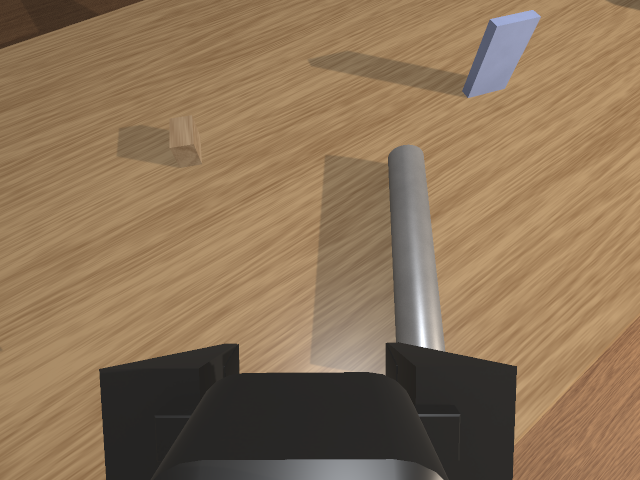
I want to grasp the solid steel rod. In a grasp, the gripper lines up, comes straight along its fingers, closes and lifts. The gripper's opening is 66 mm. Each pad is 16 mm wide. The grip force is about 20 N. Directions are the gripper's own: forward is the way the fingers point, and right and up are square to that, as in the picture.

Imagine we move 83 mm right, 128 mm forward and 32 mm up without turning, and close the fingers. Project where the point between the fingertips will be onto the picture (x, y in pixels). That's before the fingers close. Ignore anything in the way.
(420, 253)

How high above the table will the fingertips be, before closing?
33 mm

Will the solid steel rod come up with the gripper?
No

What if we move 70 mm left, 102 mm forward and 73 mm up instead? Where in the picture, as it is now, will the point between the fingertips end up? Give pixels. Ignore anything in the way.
(216, 202)

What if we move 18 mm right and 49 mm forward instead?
(345, 325)

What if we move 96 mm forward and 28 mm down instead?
(316, 343)

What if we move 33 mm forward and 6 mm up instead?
(313, 324)
